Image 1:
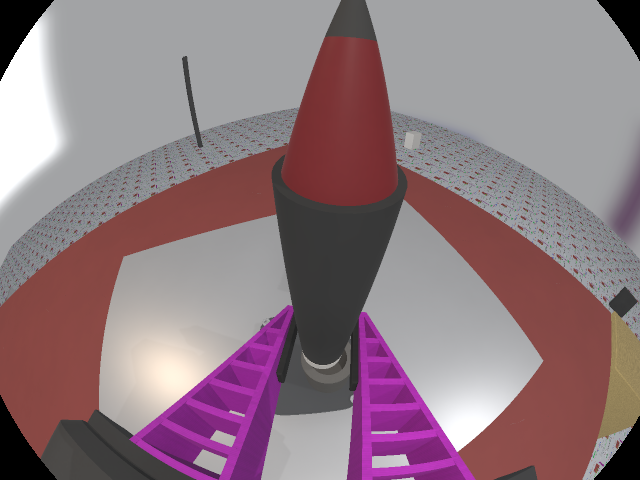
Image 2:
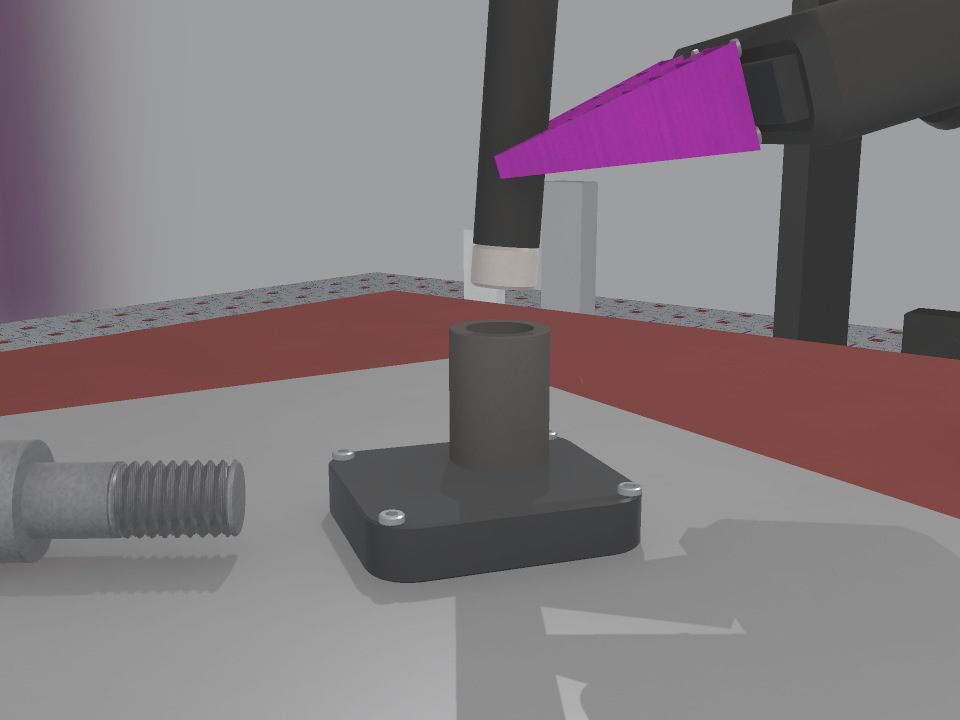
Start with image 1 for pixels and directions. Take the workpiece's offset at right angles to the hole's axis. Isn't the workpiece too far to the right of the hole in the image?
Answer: No
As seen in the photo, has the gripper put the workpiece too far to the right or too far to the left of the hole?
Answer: It has put it too far to the left.
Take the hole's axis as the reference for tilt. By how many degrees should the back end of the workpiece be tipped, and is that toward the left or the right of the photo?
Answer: 2°, toward the left.
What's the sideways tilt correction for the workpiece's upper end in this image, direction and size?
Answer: Left, 2°
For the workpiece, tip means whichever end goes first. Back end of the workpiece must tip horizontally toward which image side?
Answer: Left
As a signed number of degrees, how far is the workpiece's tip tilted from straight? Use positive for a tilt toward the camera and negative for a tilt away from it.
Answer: -4°
